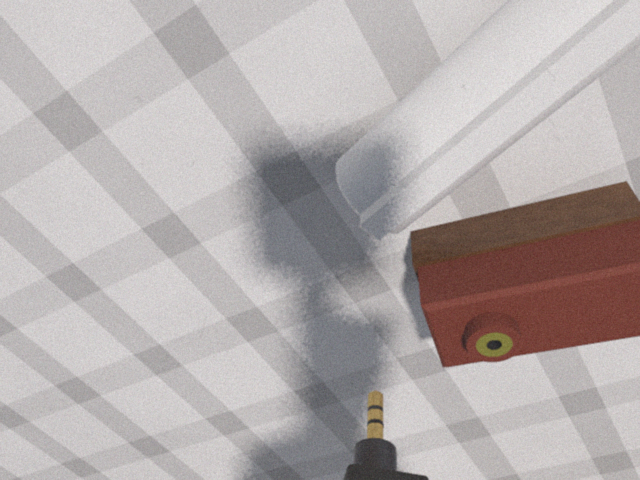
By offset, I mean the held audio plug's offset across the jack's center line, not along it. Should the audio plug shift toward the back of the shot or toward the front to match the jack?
Toward the back
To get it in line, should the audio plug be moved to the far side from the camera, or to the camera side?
To the far side from the camera, 11 mm.
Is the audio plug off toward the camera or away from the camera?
toward the camera
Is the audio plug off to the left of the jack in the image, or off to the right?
It's off to the left.
